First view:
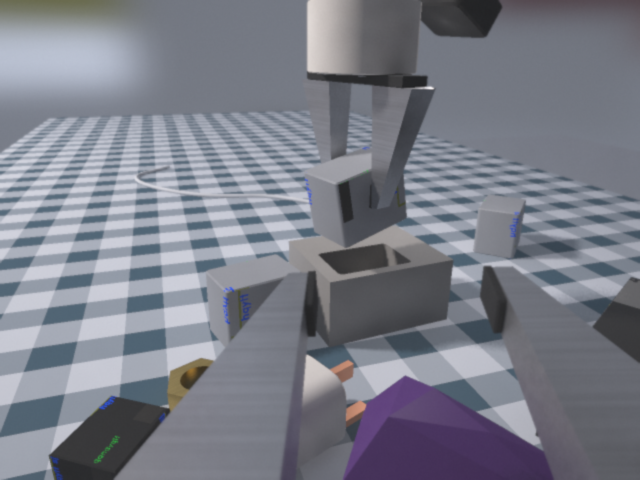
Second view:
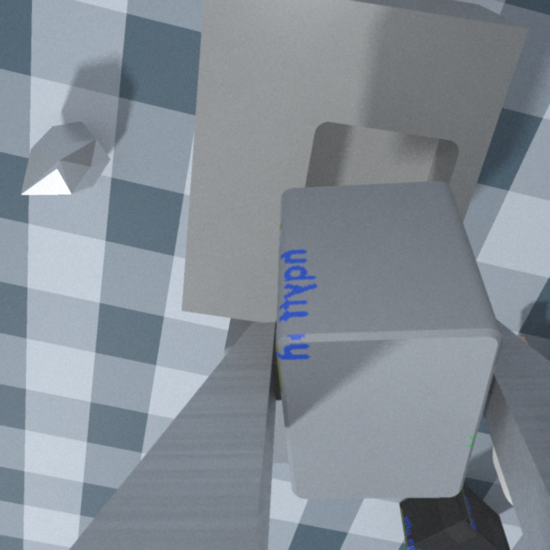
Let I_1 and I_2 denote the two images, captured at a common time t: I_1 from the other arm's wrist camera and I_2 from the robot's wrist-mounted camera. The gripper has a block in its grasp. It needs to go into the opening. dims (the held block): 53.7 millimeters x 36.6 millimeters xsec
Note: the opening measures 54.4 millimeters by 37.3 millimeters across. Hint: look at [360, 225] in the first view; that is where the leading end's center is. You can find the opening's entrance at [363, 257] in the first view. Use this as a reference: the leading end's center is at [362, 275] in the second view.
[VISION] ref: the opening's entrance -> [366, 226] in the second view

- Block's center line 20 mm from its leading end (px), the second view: [369, 336]
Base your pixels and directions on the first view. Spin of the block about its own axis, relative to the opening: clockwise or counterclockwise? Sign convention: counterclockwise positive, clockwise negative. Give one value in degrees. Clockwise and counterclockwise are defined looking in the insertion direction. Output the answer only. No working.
12
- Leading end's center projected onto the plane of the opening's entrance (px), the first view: [359, 256]
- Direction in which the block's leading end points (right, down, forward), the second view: [0.03, -0.67, 0.74]
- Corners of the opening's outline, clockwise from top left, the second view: [316, 119], [462, 142], [407, 316], [284, 298]
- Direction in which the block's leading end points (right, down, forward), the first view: [0.15, 0.88, 0.46]
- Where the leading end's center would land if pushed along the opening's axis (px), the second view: [355, 232]
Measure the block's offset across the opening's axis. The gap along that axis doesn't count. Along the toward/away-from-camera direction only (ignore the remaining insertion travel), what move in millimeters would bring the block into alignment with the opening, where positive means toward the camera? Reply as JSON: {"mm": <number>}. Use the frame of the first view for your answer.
{"mm": 1.3}
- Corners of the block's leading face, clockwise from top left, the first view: [314, 232], [372, 205], [407, 218], [346, 248]
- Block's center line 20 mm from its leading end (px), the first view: [357, 197]
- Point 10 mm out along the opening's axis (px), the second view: [369, 243]
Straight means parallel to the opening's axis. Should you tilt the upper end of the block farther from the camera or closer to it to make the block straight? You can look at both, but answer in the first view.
farther
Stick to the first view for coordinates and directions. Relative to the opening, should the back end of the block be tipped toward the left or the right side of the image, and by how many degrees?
Toward the right side, 8 degrees
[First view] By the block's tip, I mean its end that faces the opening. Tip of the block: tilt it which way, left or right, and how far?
8° to the left
